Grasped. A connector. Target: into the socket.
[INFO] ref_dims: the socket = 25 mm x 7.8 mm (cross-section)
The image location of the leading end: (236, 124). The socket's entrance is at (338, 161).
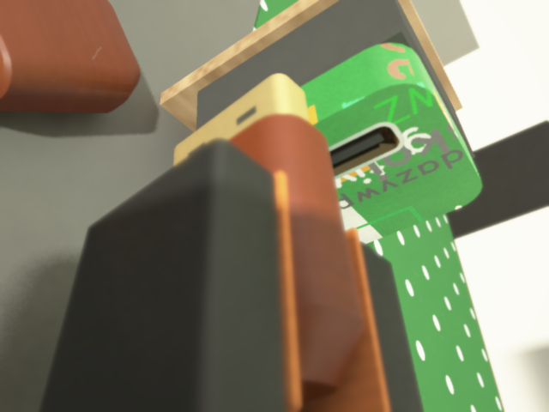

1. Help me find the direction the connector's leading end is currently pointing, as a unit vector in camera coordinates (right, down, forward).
[-0.08, -0.80, 0.59]

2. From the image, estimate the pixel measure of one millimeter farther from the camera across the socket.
3.2

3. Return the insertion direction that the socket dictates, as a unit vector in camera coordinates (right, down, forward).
[-0.07, -0.80, 0.59]

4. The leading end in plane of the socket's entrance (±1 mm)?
no

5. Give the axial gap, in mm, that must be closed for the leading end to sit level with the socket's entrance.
5.8 mm

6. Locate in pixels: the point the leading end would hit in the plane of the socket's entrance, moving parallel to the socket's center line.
(235, 99)

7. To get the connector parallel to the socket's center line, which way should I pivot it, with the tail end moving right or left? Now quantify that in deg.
0°

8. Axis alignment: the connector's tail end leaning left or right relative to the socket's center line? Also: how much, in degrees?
0°

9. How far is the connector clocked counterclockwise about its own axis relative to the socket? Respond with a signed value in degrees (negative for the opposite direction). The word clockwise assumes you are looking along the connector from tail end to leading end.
+6

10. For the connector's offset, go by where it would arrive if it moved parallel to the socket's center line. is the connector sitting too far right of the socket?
no

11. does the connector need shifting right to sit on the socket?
yes

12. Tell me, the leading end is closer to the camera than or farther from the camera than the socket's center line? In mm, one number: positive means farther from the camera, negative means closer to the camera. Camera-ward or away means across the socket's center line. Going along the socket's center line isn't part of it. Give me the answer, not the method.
-19.9

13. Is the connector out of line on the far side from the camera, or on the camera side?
On the camera side, 19.9 mm.
